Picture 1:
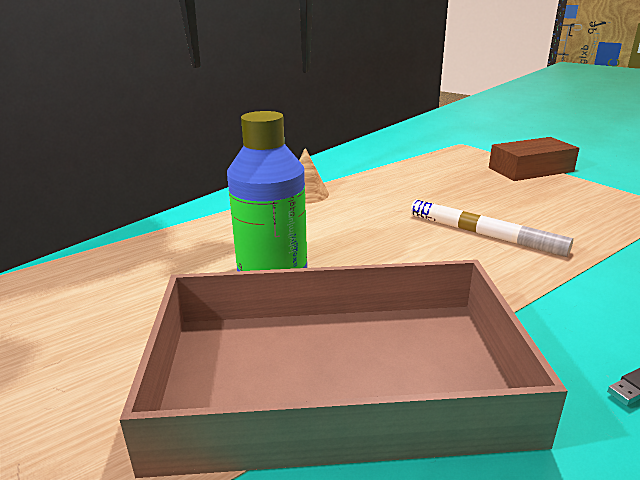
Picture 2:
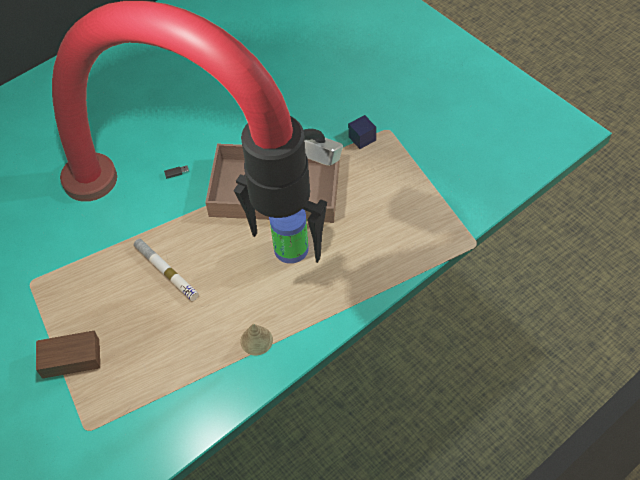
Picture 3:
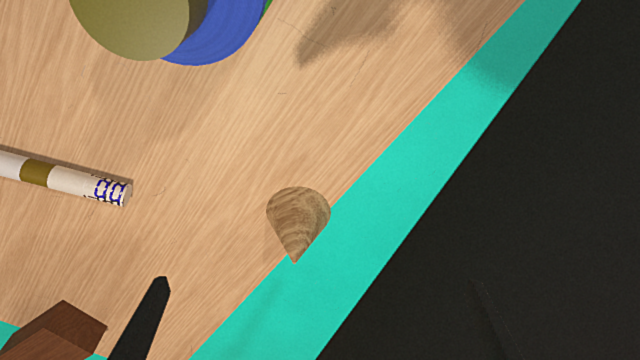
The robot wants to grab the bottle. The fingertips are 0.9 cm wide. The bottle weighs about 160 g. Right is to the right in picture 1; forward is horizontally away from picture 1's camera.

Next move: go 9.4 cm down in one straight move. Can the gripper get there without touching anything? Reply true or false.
true
